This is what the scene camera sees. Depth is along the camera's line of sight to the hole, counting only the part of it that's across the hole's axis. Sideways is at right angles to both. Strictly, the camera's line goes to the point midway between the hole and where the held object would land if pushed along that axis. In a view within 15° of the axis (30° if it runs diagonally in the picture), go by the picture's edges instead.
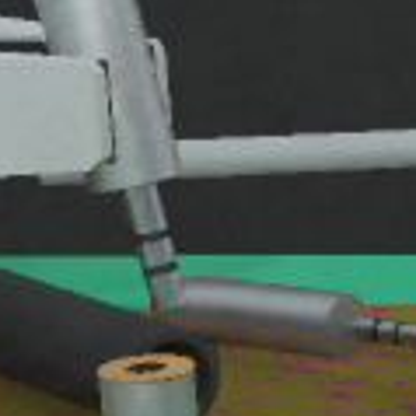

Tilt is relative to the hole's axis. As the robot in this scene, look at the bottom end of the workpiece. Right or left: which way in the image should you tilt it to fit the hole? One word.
left
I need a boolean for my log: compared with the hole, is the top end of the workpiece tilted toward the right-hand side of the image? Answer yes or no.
no
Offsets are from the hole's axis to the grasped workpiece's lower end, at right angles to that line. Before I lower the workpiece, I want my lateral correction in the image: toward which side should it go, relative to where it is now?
The left.
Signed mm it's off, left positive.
-3 mm
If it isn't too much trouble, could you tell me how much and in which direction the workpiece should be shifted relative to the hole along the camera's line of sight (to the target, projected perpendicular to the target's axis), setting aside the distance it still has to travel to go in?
6 mm toward the camera
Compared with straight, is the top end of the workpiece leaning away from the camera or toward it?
Away
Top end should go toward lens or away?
toward
